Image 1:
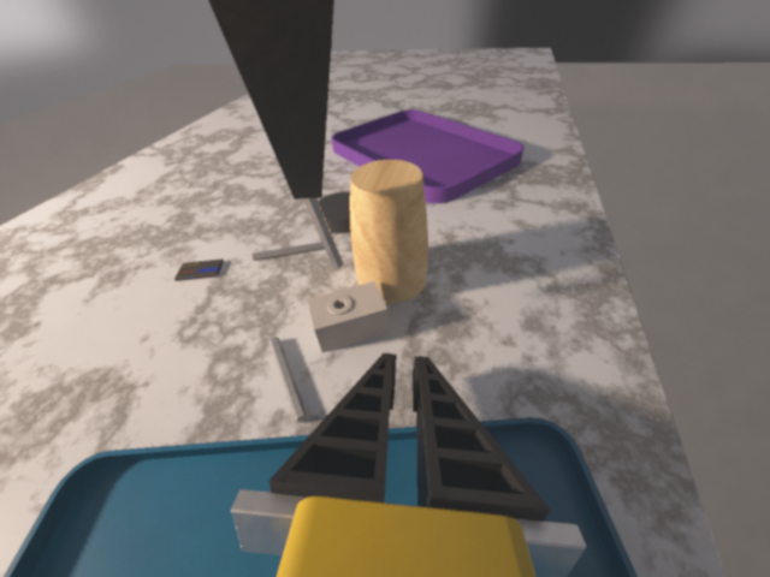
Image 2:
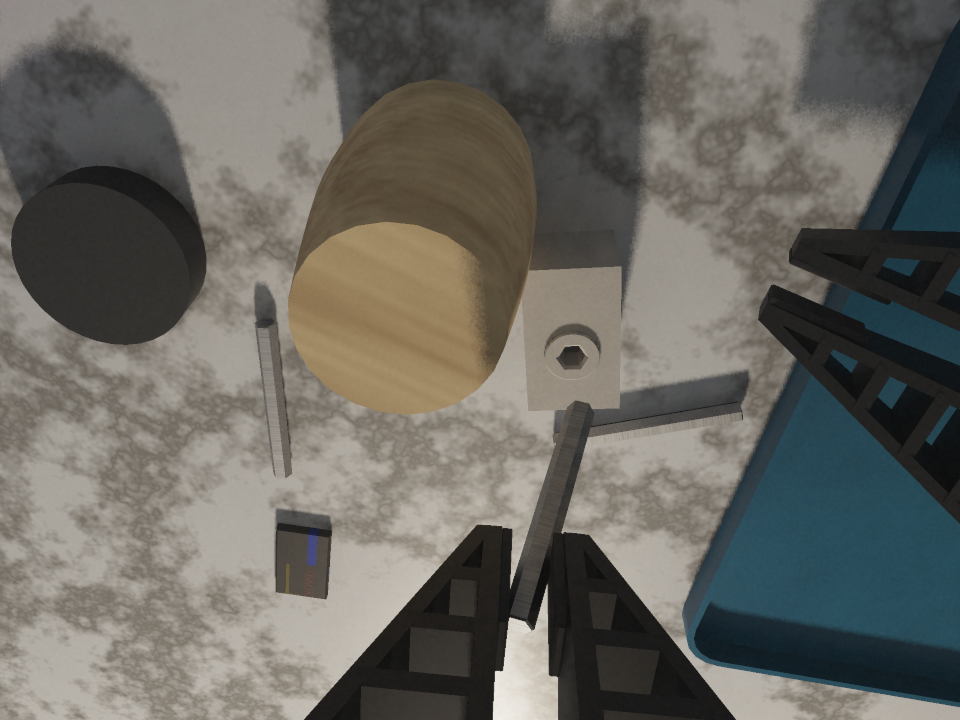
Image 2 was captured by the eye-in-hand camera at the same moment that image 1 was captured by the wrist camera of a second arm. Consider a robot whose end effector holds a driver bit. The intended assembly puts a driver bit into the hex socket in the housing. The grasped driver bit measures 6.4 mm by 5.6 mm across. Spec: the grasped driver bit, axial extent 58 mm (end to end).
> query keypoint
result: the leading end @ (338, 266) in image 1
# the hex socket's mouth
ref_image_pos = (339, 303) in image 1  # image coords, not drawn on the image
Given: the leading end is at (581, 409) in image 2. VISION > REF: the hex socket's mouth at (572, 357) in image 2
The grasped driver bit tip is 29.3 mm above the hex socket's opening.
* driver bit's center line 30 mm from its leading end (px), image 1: (316, 214)
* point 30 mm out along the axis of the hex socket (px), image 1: (330, 266)
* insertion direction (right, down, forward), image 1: [0.06, 0.70, 0.71]
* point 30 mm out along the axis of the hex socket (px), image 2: (577, 424)
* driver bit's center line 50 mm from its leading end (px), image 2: (527, 591)
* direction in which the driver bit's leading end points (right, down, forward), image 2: [0.29, -0.64, 0.71]
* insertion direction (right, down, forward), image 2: [0.05, -0.53, 0.85]
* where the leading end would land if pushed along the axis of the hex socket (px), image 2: (575, 344)
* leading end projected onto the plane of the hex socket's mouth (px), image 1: (346, 303)
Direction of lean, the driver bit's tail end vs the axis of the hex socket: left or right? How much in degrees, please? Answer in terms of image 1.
left, 10°
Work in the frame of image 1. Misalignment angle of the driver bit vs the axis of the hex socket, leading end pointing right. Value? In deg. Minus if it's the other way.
10
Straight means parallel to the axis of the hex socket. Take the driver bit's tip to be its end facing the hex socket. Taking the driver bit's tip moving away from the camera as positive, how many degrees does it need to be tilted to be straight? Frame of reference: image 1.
14°
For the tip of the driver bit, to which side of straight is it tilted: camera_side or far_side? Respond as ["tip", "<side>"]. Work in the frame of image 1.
["tip", "camera_side"]
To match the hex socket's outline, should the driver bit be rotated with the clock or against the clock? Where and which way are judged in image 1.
against
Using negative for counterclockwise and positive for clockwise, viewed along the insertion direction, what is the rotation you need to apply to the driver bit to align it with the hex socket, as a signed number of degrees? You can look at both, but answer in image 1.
-8°
